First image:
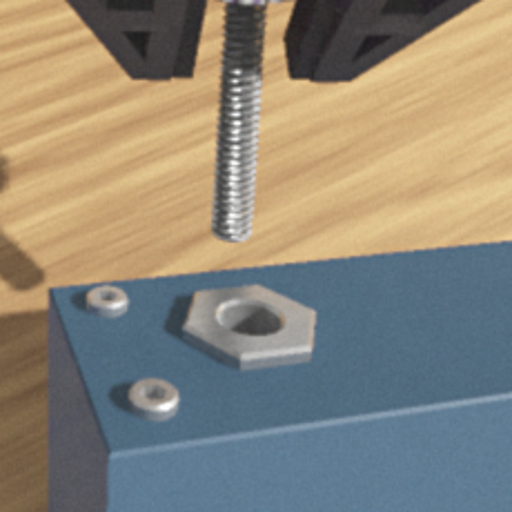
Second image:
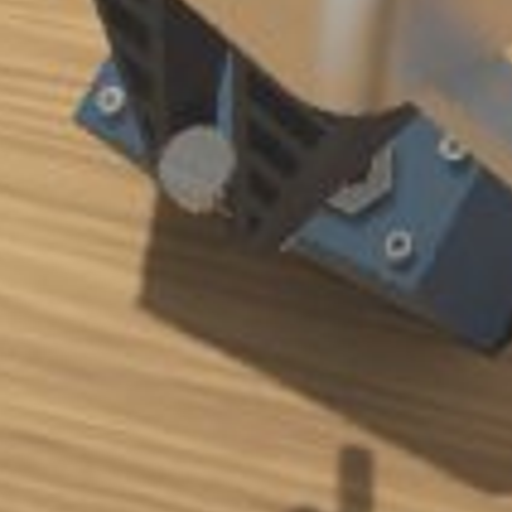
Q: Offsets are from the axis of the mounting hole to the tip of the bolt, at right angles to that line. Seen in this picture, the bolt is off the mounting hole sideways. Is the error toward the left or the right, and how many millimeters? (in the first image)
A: Toward the left, 2.8 mm

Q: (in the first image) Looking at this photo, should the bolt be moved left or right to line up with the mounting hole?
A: It should be moved right.

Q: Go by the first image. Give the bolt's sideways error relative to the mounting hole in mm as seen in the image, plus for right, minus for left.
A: -2.8 mm

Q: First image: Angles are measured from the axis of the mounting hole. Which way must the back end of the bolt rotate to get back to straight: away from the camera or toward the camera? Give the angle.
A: Away from the camera, 2.1°

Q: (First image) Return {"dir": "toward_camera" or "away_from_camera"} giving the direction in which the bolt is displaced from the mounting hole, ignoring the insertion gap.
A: {"dir": "away_from_camera"}
